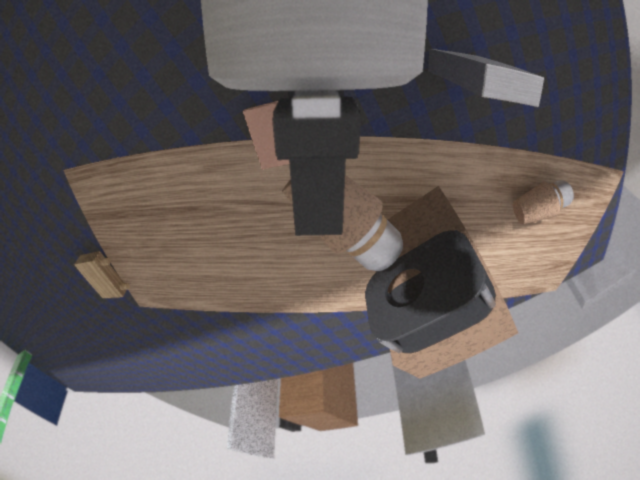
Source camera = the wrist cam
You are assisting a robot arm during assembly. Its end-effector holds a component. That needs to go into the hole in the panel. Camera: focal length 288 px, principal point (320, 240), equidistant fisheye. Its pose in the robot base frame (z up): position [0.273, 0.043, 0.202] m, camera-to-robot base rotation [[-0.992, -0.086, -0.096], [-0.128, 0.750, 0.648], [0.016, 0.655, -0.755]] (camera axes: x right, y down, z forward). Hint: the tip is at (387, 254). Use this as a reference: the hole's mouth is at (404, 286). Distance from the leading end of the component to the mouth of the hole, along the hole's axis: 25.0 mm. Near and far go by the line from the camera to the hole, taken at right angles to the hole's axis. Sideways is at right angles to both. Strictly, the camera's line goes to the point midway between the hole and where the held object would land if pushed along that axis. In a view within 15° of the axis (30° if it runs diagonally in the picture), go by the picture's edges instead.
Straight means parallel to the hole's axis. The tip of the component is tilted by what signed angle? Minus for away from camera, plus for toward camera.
+13.1°

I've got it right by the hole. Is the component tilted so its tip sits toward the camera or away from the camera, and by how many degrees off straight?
Tip toward the camera, 13.1°

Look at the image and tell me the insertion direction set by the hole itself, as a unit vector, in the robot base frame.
[-0.76, 0.65, 0.00]

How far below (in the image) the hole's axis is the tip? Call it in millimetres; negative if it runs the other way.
-6

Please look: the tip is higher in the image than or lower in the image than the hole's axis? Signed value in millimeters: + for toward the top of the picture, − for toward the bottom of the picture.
6

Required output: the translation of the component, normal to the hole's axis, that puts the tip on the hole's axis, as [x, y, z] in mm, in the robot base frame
[3.1, 3.6, 5.1]

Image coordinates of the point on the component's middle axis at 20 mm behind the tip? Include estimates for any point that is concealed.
(362, 230)

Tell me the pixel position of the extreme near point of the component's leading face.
(394, 261)

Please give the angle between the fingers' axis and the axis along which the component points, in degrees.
48.2

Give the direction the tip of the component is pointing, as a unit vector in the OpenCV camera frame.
[0.73, 0.62, 0.29]

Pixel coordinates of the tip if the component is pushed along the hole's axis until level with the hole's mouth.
(408, 276)

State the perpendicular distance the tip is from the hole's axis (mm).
7
